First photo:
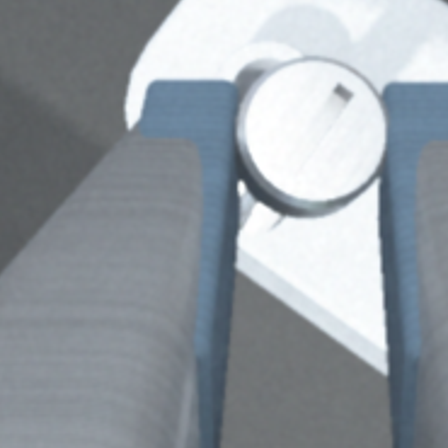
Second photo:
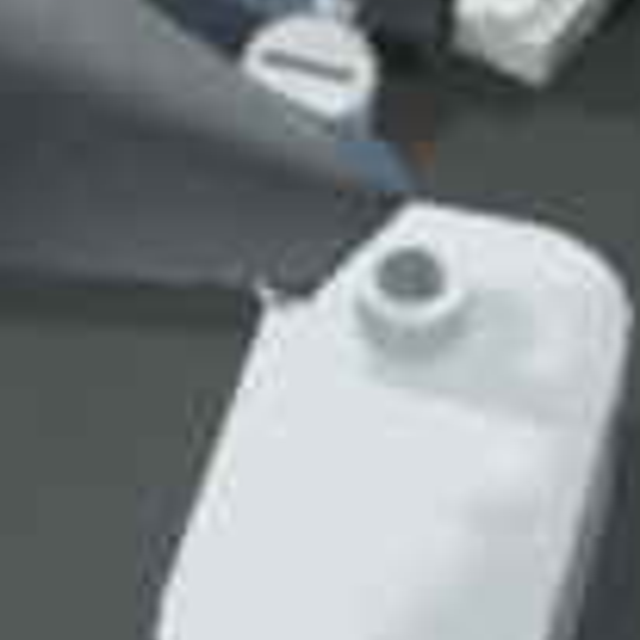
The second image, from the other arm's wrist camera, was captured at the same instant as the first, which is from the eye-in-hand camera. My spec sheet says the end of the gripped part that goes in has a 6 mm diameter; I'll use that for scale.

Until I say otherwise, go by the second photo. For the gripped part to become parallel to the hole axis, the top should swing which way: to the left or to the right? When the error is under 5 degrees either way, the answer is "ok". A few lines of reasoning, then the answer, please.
Lower end at [290, 287]
30 mm back along its center line: [304, 104]
If it were straight, that would be at [288, 62]
The difference has a component of 17.9 px to the right
At about 11.88 px/mm, that's 17.9 / 11.88 = 1.5 mm
Its top leans asin(1.5 / 30) = 3° that way, so its lower end points to the left
=> ok
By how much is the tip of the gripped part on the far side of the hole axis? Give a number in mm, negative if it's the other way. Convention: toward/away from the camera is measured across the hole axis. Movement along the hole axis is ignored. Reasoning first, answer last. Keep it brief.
The second photo: lower end at [290, 287], hole at [412, 275]
The first photo: lower end at [256, 204], hole at [267, 91]
Let g be the gap along the axis, d the offset away from the second photo's camera, and s the offset to the right in the second photo
s ≈ -11.4 mm
In the second photo it looks -1.5 mm out along the axis: 0.64 g + 0.77 d + 0.02 s = -1.5
In the first photo it looks -2.3 mm across the axis (right is positive): -0.88 d + 0.47 s = -2.3
Solving: g = 2.2 mm, d = -3.5 mm
=> -3.5
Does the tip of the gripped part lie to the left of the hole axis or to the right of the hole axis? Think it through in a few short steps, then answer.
Lower end at [290, 287], hole at [412, 275]
Gap along the axis ≈ 2.3 mm
Pushed straight in, it lands at [290, 302]
Its miss has a component of 121.7 px to the left
Scale that way ≈ 10.69 px/mm
Offset = 121.7 / 10.69 = 11.4 mm
=> left
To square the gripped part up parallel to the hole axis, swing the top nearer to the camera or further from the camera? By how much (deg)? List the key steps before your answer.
Lower end at [290, 287]
30 mm back along its center line: [304, 104]
If it were straight, that would be at [288, 62]
The difference has a component of 39.1 px nearer to the camera
At about 8.64 px/mm, that's 39.1 / 8.64 = 4.5 mm
Its top leans asin(4.5 / 30) = 9° that way, so its lower end points further from the camera
=> further, 9 degrees
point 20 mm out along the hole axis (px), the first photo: [260, 36]
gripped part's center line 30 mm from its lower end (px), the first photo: [304, 144]
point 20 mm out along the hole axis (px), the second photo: [418, 131]
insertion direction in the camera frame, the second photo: [0.05, 0.56, 0.83]
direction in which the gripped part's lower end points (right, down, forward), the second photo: [0.01, 0.43, 0.90]
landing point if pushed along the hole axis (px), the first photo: [256, 208]
